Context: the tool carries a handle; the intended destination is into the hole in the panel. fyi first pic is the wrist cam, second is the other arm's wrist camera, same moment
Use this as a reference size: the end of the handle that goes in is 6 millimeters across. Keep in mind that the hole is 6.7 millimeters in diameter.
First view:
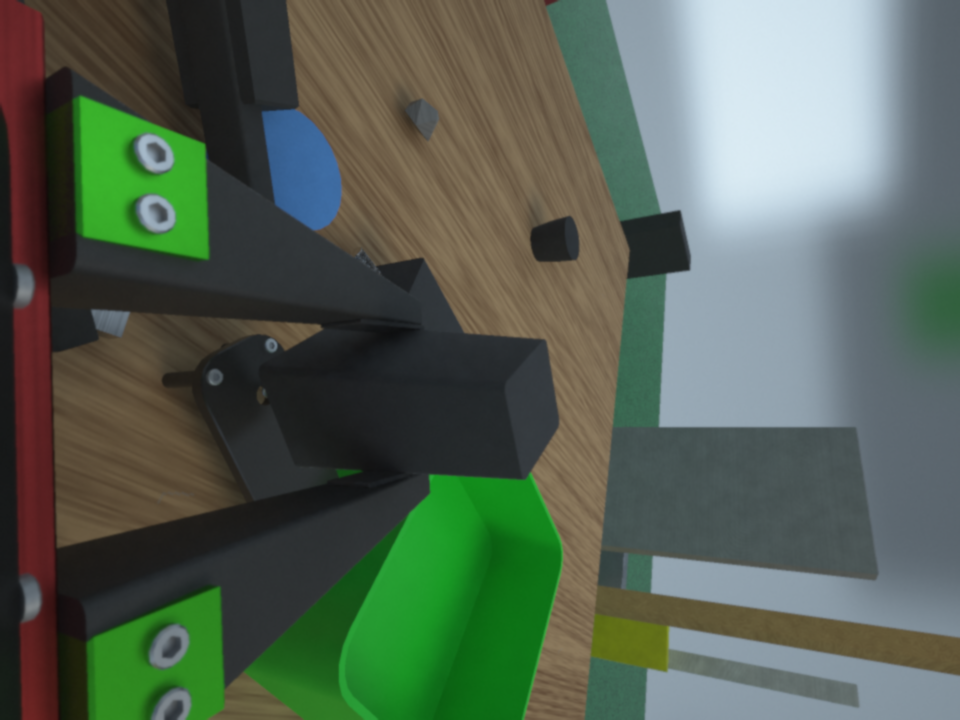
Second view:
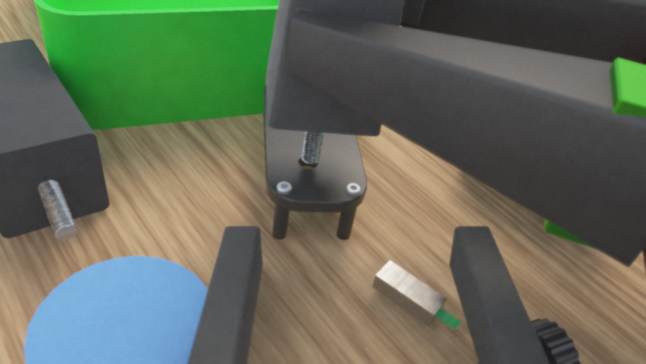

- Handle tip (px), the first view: (269, 389)
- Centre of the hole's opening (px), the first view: (265, 395)
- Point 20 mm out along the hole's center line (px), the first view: (311, 392)
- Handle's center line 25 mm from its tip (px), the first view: (328, 393)
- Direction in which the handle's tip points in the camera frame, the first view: [-0.87, -0.02, 0.49]
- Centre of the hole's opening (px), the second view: (308, 162)
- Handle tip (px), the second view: (310, 159)
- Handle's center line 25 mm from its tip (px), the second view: (322, 91)
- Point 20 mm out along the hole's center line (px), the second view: (314, 113)
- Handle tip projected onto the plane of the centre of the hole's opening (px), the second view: (309, 166)
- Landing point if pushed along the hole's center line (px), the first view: (262, 389)
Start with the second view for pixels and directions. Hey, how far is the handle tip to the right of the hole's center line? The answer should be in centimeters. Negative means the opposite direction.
0.1
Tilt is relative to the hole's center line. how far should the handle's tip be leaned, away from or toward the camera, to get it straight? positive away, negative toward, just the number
+4°
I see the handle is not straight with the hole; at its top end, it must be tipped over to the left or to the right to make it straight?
It must be tipped to the left.
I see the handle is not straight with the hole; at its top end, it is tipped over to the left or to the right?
It is tipped to the right.
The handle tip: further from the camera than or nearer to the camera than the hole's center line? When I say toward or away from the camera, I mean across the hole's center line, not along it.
Nearer
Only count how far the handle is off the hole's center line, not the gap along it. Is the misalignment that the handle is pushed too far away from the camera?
No
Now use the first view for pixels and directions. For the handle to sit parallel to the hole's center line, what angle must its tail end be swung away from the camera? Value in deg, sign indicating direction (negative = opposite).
0
